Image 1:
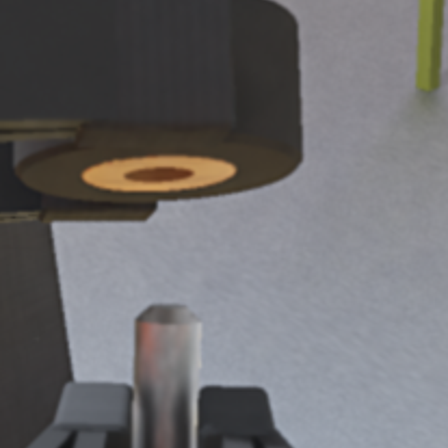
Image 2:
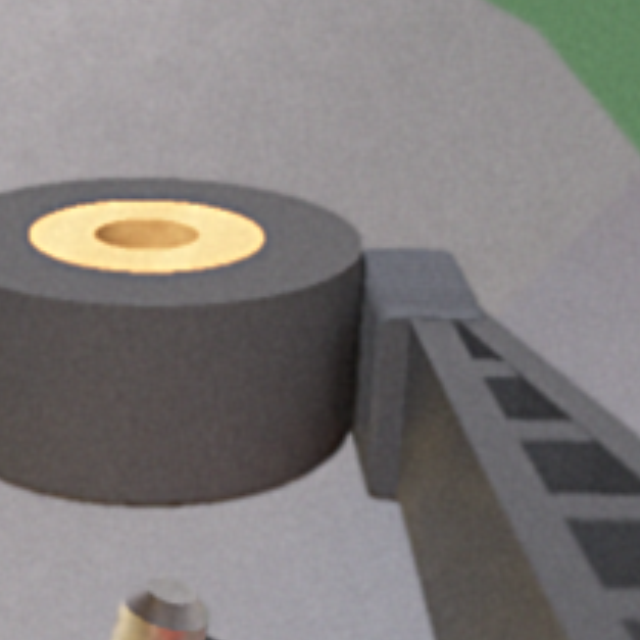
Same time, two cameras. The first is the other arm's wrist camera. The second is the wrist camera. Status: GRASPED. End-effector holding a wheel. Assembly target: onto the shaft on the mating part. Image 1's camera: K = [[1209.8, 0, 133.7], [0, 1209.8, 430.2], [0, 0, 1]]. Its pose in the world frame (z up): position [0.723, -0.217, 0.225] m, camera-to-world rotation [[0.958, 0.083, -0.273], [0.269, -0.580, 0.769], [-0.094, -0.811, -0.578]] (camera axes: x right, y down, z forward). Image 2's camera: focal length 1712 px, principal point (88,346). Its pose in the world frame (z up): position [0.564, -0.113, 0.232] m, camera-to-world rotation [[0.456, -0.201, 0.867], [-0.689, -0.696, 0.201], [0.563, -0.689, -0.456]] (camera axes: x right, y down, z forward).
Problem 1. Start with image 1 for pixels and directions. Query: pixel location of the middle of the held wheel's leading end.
(158,174)
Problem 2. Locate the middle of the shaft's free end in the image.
(168,305)
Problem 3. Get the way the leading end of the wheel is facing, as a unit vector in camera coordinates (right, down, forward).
[0.04, 1.00, -0.01]
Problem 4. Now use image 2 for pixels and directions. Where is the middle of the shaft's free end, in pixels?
(171,590)
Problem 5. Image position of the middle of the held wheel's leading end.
(143,421)
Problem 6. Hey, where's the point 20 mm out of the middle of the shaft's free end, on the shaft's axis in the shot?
(233,373)
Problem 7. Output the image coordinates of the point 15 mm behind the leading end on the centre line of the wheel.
(146,243)
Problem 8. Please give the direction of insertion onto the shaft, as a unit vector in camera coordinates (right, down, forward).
[-0.23, 0.91, 0.33]
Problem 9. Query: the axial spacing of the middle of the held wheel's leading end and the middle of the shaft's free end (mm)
14 mm
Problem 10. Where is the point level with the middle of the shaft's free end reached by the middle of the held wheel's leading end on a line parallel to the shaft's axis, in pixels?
(101,576)
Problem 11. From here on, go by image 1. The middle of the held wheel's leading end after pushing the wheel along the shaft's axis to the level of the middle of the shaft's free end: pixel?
(155,300)
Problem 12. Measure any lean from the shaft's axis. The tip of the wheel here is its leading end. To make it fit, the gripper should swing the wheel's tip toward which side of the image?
Left
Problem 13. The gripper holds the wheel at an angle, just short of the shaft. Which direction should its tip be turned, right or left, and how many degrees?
Left, 3.8 degrees
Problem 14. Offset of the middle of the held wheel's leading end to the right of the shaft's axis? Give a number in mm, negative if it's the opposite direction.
-2
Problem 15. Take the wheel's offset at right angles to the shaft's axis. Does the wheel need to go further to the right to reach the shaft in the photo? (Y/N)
Y
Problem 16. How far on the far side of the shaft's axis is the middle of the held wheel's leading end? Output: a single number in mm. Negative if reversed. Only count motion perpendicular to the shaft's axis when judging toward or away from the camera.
6
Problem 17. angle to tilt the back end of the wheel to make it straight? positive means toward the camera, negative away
+12.6°
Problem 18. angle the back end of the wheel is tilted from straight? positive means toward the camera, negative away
-12.6°
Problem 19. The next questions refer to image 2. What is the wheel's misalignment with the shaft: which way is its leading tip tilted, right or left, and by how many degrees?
Right, 12.8 degrees
